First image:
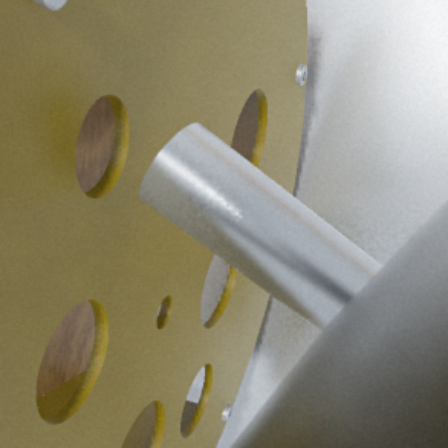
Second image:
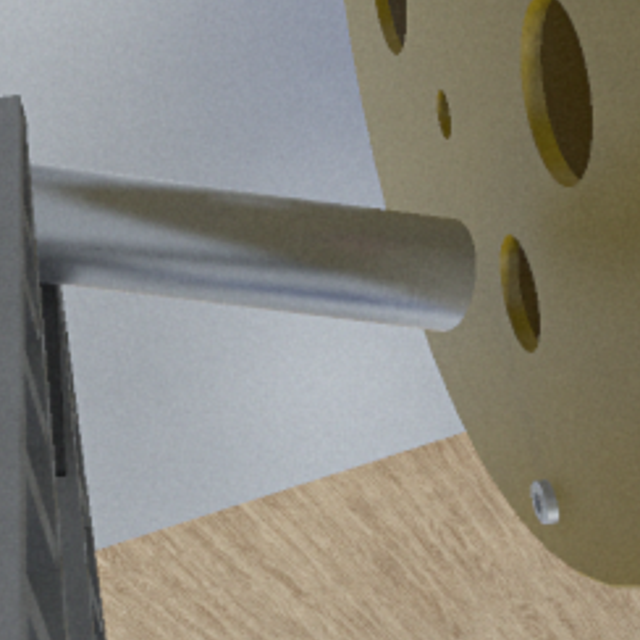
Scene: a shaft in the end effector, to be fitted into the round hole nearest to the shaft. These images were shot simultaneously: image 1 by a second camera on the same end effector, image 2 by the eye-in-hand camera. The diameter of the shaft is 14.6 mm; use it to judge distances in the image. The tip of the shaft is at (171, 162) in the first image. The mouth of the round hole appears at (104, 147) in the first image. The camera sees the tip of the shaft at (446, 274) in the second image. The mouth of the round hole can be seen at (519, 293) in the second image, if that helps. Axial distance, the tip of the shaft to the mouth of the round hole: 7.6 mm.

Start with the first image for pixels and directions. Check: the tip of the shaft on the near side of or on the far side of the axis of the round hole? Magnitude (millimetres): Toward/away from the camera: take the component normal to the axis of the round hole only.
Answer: 4.5 mm to the far side

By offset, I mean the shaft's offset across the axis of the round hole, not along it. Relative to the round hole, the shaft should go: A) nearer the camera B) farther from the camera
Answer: A

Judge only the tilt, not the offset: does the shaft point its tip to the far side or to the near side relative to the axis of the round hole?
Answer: Near side

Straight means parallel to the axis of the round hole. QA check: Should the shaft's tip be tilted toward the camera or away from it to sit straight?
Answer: The tip should be tilted 4° away from the camera.

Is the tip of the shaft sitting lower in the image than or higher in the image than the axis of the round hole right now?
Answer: Higher

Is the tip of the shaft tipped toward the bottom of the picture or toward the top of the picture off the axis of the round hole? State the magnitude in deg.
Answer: 21 deg up

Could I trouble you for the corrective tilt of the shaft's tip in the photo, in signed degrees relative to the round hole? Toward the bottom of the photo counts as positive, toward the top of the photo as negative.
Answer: +21°
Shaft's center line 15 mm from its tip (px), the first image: (257, 227)
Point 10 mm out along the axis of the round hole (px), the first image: (175, 171)
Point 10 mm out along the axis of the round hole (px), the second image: (437, 303)
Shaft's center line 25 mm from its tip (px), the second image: (261, 251)
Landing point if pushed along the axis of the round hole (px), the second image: (507, 267)
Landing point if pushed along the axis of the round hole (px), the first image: (119, 145)
